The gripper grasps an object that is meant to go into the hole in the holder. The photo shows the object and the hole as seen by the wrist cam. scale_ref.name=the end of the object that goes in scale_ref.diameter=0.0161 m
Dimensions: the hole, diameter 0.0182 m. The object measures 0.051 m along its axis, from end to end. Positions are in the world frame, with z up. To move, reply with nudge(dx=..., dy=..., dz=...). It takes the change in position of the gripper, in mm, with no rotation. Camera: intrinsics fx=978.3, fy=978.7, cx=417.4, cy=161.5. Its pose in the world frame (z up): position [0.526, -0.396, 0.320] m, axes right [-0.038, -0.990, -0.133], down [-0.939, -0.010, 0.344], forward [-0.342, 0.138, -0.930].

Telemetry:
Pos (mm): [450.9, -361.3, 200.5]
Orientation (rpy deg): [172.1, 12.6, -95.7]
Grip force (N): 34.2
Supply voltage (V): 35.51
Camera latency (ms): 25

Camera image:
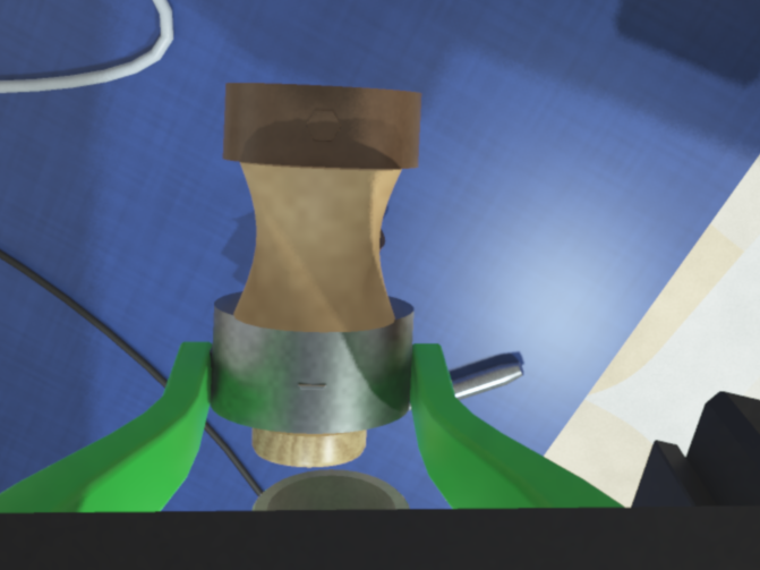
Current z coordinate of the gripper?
200.5 mm
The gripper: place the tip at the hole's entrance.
nudge(dx=-8.0, dy=-3.4, dz=3.0)
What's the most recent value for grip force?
34.2 N
